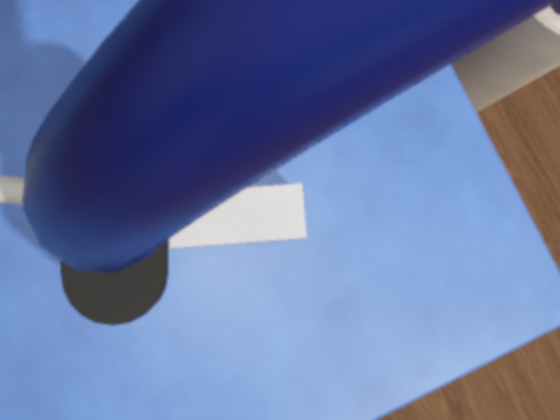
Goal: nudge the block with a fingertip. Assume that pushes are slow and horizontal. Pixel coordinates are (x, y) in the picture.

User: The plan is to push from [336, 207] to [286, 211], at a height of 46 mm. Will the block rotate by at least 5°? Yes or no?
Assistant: No
